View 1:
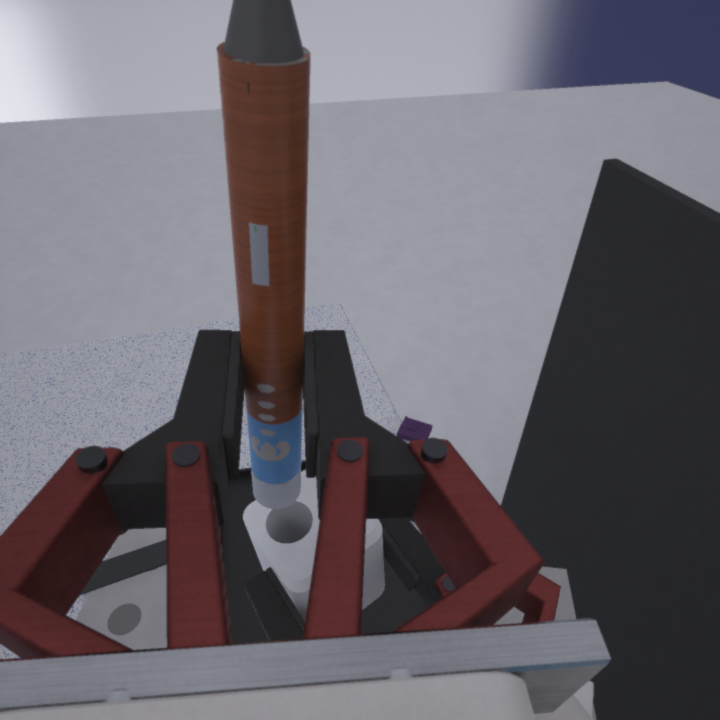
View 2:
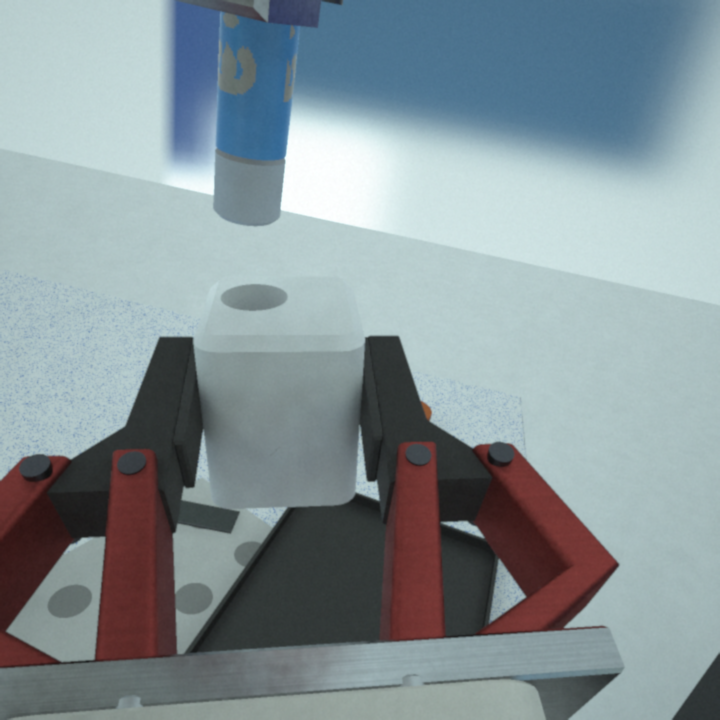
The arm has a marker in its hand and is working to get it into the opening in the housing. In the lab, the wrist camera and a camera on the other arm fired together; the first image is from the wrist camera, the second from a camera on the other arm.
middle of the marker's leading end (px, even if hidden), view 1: [277, 490]
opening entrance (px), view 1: [289, 521]
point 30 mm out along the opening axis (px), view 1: [273, 465]
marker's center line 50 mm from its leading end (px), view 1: [273, 365]
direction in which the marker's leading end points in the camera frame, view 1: [-0.09, 0.72, 0.69]
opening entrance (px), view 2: [254, 296]
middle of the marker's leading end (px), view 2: [246, 215]
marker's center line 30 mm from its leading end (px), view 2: [258, 50]
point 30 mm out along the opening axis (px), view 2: [247, 153]
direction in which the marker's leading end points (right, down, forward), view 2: [-0.18, 0.82, 0.54]
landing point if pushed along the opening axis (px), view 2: [251, 295]
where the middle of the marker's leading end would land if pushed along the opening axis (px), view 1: [286, 521]
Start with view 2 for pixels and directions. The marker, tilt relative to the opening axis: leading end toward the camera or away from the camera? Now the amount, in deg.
away, 4.2°
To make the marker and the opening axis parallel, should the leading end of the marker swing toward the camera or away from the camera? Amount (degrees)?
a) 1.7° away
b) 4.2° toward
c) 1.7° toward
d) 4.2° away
b
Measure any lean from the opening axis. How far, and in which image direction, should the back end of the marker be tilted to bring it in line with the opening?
6.8° to the left
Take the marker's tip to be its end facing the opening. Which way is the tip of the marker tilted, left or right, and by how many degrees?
Left, 6.8 degrees
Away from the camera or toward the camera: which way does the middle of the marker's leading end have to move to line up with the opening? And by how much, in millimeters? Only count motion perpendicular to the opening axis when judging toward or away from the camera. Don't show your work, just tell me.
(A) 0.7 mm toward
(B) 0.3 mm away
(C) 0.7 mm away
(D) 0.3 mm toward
A
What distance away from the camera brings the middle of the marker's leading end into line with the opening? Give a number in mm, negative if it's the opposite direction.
-0.7
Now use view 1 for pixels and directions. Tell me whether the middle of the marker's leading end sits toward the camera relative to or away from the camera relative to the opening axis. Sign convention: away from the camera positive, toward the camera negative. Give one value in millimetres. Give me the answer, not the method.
0.4
